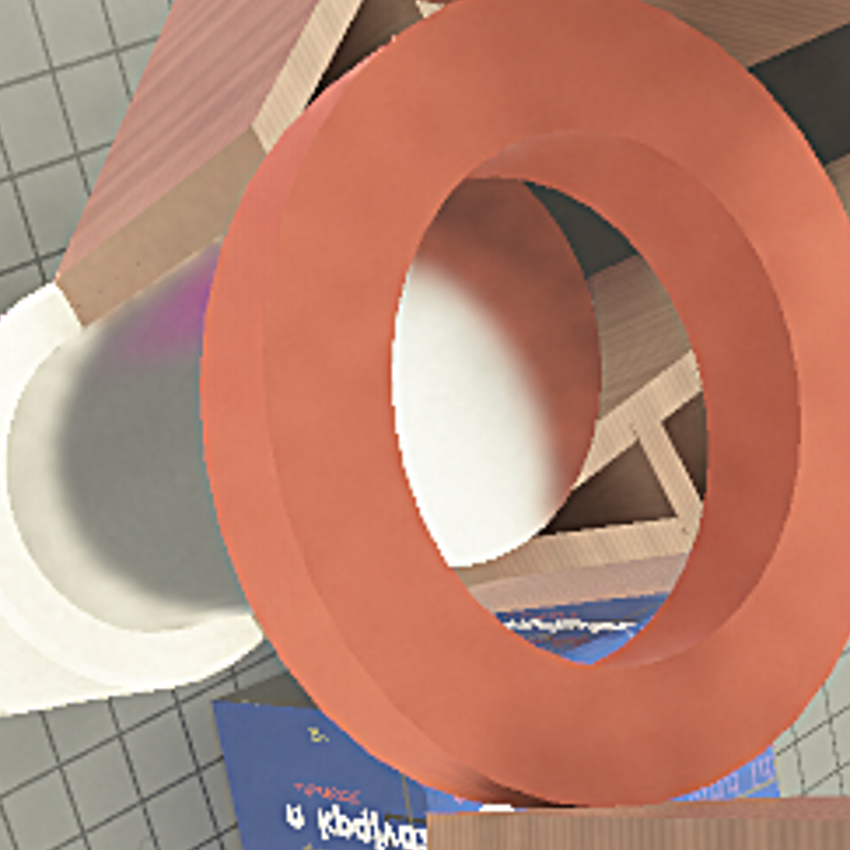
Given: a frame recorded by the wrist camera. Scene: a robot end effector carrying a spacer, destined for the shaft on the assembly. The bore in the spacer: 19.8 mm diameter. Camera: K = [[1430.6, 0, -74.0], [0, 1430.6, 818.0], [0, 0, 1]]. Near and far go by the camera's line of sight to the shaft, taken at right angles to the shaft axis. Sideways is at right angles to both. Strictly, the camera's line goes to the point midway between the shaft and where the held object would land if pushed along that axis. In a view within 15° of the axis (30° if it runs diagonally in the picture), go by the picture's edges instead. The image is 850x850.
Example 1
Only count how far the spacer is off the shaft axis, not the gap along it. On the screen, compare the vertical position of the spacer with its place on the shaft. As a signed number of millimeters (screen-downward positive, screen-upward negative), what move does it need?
-4.1 mm

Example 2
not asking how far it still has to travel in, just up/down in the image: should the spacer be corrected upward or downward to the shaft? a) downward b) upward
b

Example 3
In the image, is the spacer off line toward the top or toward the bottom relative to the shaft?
Toward the bottom
